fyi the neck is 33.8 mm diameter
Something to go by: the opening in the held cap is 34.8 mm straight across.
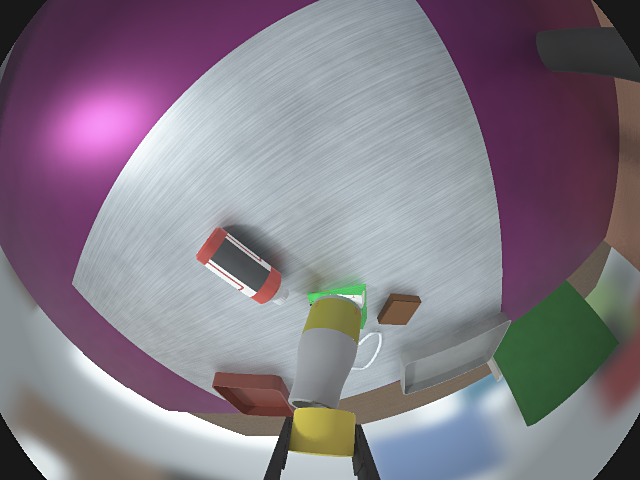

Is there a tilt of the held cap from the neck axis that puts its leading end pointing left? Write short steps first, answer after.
Leading end at (324, 414)
20 mm back along its center line: (321, 444)
If it were straight, that would be at (317, 443)
The difference has a component of 4.2 px right
At about 1.73 px/mm, that's 4.2 / 1.73 = 2.4 mm
Its back end leans asin(2.4 / 20) = 7° that way, so its leading end points left
Answer: yes
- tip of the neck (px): (311, 408)
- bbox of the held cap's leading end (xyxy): [294, 407, 355, 420]
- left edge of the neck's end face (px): (288, 402)
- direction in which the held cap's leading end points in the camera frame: [0.10, -0.55, 0.83]
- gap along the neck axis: 5.5 mm
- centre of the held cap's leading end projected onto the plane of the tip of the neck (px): (326, 406)
